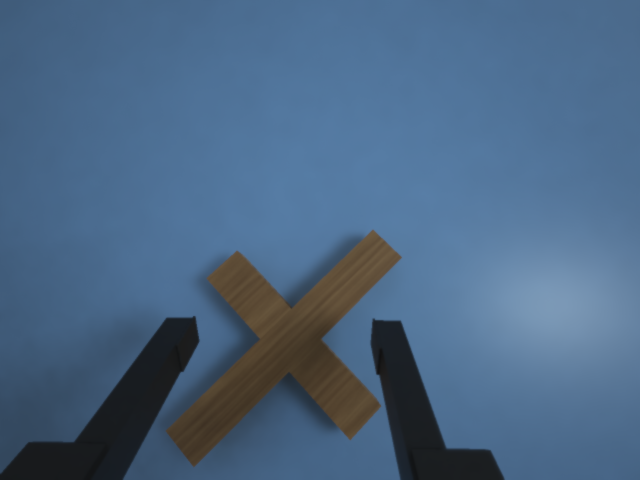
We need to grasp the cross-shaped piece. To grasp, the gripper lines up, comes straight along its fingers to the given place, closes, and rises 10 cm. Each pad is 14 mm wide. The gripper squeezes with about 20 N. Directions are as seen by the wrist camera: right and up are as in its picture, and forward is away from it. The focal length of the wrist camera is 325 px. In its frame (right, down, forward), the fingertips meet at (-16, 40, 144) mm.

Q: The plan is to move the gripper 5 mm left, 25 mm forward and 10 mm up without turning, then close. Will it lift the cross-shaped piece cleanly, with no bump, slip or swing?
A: No

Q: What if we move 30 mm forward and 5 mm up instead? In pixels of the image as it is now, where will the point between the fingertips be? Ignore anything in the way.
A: (290, 305)

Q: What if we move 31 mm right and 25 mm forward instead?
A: (348, 316)

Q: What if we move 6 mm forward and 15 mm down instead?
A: (285, 359)
